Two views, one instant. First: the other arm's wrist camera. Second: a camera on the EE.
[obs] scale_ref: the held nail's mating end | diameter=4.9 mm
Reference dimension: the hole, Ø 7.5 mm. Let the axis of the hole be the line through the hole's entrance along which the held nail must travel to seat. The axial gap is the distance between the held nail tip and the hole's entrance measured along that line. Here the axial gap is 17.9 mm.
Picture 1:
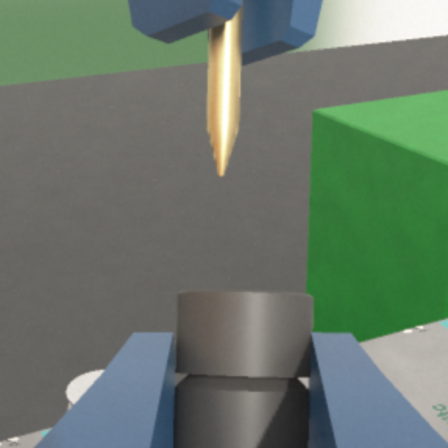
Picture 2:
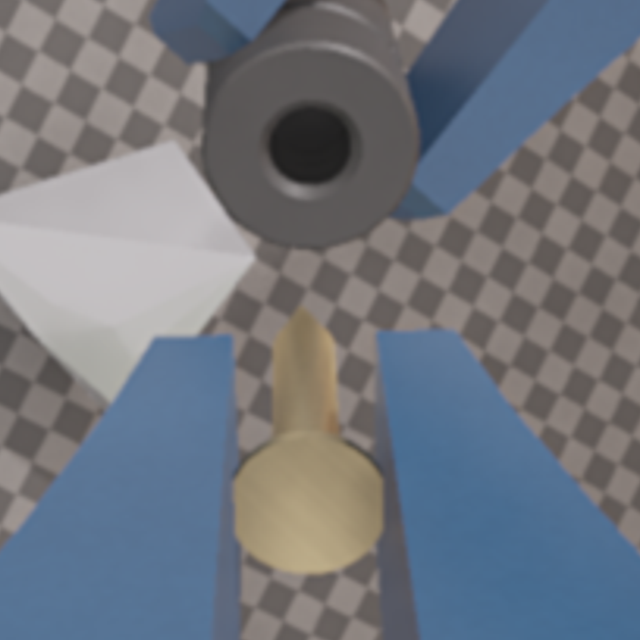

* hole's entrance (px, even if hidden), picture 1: (245, 294)
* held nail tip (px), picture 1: (221, 176)
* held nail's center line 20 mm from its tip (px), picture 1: (225, 42)
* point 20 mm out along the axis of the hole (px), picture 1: (250, 153)
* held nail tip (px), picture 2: (302, 309)
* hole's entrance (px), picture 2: (310, 150)
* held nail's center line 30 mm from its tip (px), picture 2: (308, 497)
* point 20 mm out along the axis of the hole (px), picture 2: (318, 234)
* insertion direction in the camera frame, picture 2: [-0.02, -0.49, 0.87]
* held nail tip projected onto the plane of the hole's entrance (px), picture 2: (296, 228)
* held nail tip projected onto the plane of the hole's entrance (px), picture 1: (217, 295)
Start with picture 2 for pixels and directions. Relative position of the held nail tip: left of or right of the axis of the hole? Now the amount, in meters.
left, 0.0018 m
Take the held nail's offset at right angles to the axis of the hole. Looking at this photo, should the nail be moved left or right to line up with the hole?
It should be moved right.
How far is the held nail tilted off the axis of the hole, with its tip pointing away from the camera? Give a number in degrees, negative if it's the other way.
-1
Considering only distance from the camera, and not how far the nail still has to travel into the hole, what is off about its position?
It is too far from the camera
